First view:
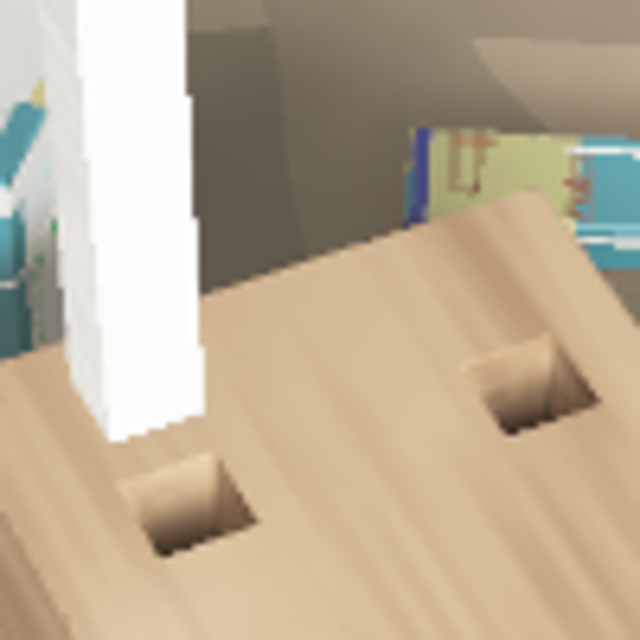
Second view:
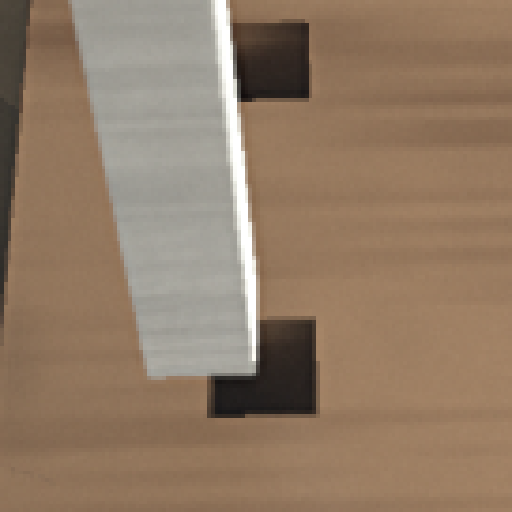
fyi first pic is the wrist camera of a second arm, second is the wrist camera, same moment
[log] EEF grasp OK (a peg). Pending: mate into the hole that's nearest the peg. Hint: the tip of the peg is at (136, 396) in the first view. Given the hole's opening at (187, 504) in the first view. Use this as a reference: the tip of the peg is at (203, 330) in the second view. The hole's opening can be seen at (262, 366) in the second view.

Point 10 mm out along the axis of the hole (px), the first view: (185, 430)
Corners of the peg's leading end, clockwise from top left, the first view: (70, 380), (162, 349), (203, 413), (110, 445)
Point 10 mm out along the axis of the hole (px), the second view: (260, 307)
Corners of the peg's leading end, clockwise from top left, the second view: (151, 287), (255, 282), (256, 375), (148, 380)
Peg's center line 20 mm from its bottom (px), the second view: (182, 194)
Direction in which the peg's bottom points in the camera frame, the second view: [0.01, 0.62, 0.79]
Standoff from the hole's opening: 10.8 mm
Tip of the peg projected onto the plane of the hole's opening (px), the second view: (208, 393)
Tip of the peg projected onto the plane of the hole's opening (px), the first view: (140, 477)

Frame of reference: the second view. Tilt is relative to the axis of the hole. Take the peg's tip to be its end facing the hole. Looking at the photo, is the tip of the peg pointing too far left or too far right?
It's pointing too far right.

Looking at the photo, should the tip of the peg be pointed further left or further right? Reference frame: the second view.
It should be pointed further left.

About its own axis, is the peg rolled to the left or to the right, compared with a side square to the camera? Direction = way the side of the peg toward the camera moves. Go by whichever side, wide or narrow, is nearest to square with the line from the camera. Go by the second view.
Left

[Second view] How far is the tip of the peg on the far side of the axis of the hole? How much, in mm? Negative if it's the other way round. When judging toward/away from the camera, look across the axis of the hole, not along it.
-2.3

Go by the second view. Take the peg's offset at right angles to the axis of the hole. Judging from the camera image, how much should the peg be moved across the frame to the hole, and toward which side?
4.9 mm toward the right

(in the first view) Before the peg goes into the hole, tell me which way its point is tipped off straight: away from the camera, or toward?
Toward
